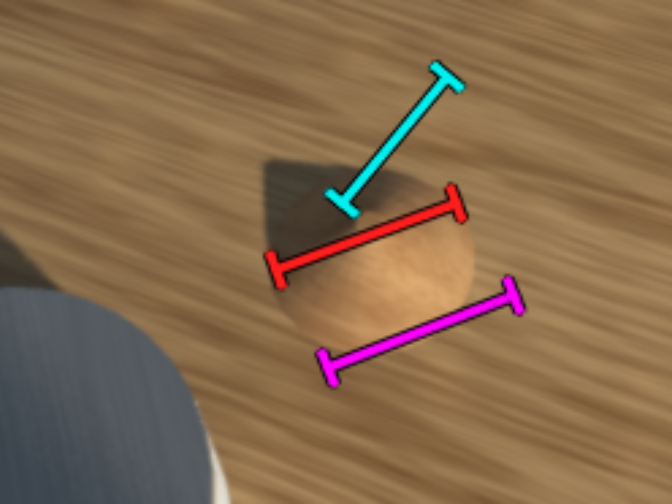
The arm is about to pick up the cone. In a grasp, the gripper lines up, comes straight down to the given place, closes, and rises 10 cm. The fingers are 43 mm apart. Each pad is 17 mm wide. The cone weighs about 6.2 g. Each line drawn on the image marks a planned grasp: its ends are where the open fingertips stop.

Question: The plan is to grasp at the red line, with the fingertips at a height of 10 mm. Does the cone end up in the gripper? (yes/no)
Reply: no
